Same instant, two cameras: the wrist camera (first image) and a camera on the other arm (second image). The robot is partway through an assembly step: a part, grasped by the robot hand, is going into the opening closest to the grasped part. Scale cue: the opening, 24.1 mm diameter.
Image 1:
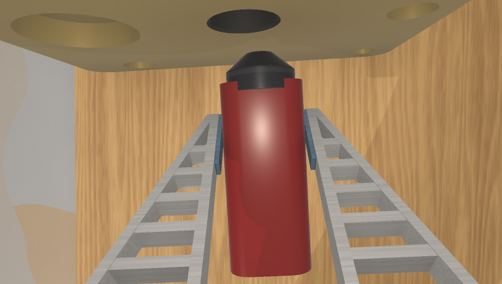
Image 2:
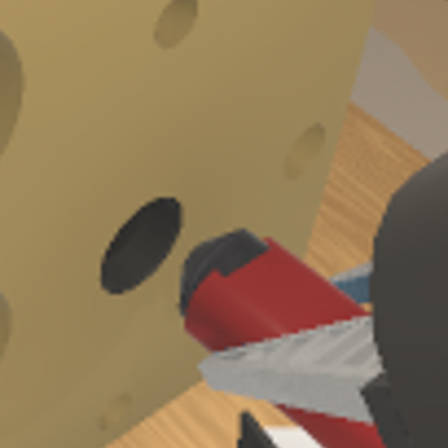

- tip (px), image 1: (259, 54)
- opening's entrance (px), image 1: (243, 22)
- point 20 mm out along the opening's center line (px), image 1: (247, 79)
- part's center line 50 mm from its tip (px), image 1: (267, 196)
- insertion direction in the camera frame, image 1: [-0.06, -1.00, -0.04]
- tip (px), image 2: (197, 259)
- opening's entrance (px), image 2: (142, 246)
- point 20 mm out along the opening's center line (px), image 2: (207, 297)
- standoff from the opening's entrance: 11.9 mm
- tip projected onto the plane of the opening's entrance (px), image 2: (158, 230)
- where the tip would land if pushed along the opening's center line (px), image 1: (257, 19)
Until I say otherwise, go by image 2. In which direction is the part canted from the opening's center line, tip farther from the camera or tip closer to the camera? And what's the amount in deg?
0°
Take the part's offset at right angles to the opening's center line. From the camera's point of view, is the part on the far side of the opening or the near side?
The far side
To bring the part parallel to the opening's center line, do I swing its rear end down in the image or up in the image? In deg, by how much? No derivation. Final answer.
0°
